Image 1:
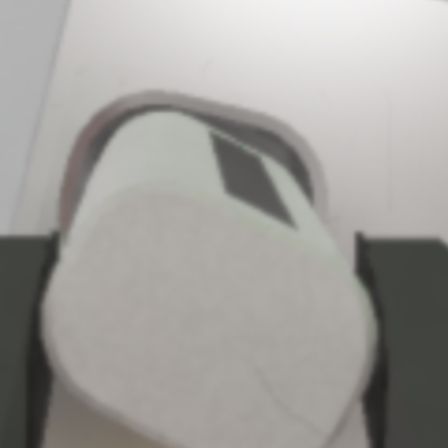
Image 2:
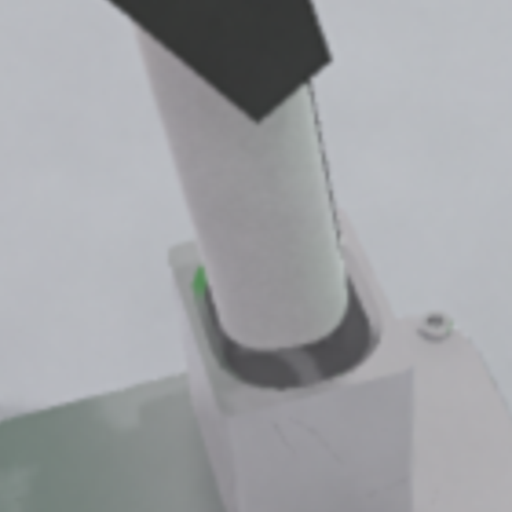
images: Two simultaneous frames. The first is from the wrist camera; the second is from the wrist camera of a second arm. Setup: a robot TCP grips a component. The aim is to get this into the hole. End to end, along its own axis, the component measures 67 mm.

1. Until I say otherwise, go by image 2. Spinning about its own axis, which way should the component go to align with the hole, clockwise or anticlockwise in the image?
It should go anticlockwise.

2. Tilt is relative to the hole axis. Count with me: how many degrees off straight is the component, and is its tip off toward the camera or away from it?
3 degrees, away from the camera.

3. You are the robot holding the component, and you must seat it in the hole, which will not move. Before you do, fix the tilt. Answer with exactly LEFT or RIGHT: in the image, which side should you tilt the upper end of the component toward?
RIGHT

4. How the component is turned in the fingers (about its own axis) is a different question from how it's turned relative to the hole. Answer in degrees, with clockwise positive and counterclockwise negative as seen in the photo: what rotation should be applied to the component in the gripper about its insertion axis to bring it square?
-27°

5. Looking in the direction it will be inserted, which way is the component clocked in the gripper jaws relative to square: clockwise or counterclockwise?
Clockwise
